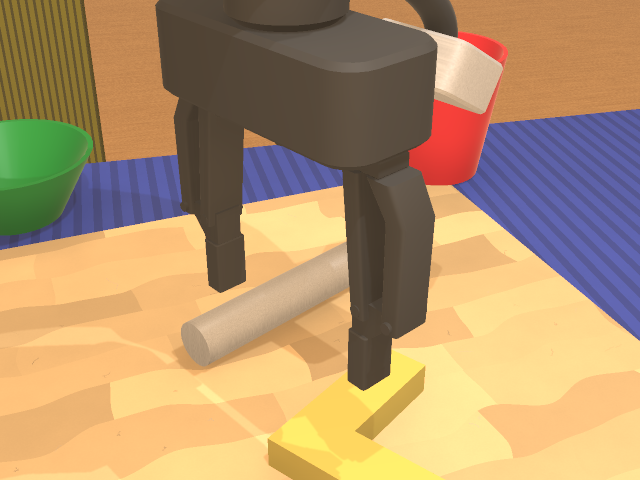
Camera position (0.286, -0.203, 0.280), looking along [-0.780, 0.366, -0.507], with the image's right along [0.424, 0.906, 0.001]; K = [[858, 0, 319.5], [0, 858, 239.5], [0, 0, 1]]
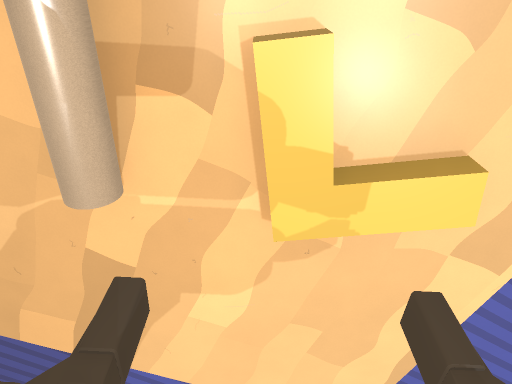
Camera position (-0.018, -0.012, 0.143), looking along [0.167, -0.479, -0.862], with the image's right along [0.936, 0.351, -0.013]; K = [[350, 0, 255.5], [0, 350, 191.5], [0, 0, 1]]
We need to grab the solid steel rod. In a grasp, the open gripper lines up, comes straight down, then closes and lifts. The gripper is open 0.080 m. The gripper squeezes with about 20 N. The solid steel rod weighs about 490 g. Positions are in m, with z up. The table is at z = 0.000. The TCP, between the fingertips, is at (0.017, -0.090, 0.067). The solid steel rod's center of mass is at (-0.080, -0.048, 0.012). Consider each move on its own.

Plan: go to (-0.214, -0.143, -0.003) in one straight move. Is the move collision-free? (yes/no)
no

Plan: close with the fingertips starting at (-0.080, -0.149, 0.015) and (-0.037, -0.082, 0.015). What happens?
It slips out as the fingers close.

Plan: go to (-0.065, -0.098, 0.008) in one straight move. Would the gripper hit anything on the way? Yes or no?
No

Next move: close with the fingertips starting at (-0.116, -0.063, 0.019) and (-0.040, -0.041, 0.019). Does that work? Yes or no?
No

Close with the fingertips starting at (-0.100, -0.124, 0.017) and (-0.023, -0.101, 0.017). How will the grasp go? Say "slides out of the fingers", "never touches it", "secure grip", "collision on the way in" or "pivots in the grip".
slides out of the fingers

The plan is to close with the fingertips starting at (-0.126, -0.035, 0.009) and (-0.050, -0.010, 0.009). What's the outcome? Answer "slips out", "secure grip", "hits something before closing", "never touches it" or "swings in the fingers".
secure grip
